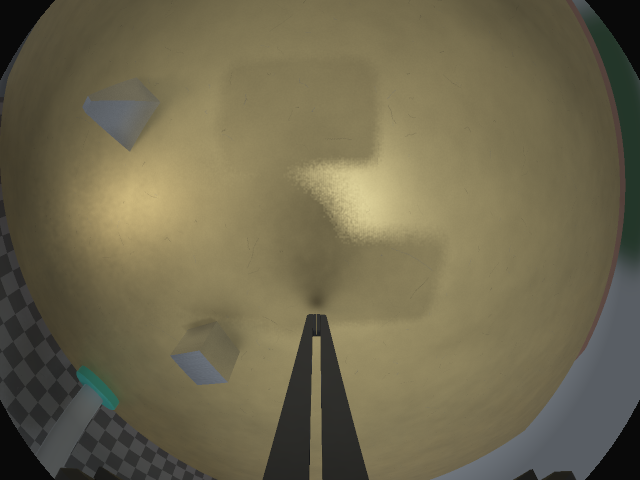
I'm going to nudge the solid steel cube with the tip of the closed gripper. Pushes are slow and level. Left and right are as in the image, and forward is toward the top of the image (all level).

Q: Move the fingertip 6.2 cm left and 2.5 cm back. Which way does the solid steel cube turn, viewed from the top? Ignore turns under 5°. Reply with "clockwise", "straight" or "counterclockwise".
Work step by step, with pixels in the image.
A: The push goes from (316, 316) to (220, 342).
In the image, it goes mostly left.
The center of mass is at (206, 354). Projected to the push's height, it's at (210, 345).
The push's line passes through the center of mass.
Pushing left, through the center of mass, slides it with almost no turn.
Answer: straight

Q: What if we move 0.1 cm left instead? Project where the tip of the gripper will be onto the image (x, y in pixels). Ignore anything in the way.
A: (314, 316)

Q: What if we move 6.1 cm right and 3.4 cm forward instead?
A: (432, 256)

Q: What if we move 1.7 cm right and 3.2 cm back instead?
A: (344, 355)
